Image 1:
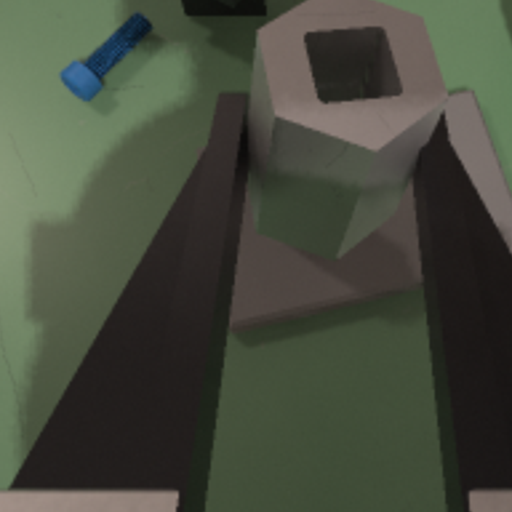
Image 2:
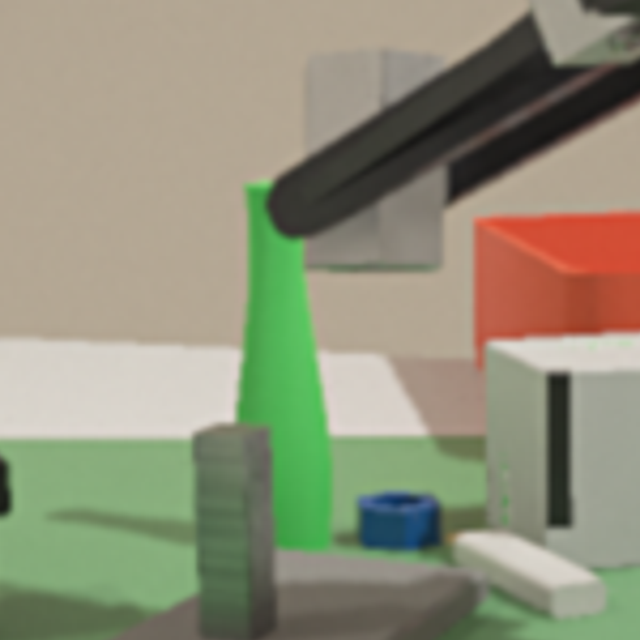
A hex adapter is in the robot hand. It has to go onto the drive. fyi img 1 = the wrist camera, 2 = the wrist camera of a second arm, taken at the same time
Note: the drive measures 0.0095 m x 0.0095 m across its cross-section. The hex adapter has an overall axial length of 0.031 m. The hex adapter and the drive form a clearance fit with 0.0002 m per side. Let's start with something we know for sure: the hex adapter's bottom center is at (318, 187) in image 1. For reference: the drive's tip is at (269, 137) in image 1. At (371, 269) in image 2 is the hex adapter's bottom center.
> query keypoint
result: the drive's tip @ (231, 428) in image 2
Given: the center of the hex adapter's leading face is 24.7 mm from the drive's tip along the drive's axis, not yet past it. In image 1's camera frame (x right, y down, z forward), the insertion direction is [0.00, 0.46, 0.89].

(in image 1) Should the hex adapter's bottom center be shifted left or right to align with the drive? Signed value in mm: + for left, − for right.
6.8
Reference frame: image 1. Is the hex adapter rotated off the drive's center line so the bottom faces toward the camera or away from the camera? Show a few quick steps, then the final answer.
Bottom at (318, 187)
30 mm back along its center line: (351, 69)
If it were straight, that would be at (312, 82)
The difference has a component of 11.1 px away from the camera
At about 7.54 px/mm, that's 11.1 / 7.54 = 1.5 mm
Its rear end leans asin(1.5 / 30) = 3° that way, so its bottom points toward the camera
So: toward
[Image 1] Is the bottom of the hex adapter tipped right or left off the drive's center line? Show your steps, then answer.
Bottom at (318, 187)
30 mm back along its center line: (351, 69)
If it were straight, that would be at (312, 82)
The difference has a component of 40.6 px right
At about 8.73 px/mm, that's 40.6 / 8.73 = 4.7 mm
Its rear end leans asin(4.7 / 30) = 9° that way, so its bottom points left
So: left
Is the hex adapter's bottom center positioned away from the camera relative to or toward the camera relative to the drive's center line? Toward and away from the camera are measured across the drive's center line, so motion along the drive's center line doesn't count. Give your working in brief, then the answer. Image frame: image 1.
Image 1: bottom at (318, 187), drive at (269, 137)
Image 2: bottom at (371, 269), drive at (231, 428)
Let g be the gap along the axis, d the offset away from image 1's camera, and s the offset to the right in image 1
s ≈ 6.8 mm
In image 1 it looks -8.3 mm out along the axis: 0.46 g + 0.89 d - 0.04 s = -8.3
In image 2 it looks 23.0 mm out along the axis: 0.98 g + 0.11 d + 0.16 s = 23.0
Solving: g = 24.8 mm, d = -21.8 mm
So: toward
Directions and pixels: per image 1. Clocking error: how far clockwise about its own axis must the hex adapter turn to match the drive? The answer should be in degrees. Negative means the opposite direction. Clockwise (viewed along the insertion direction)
-2
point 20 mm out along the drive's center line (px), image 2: (227, 300)
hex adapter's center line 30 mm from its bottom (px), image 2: (374, 69)
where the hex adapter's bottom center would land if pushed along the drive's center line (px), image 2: (375, 432)
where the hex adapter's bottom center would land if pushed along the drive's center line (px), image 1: (321, 245)
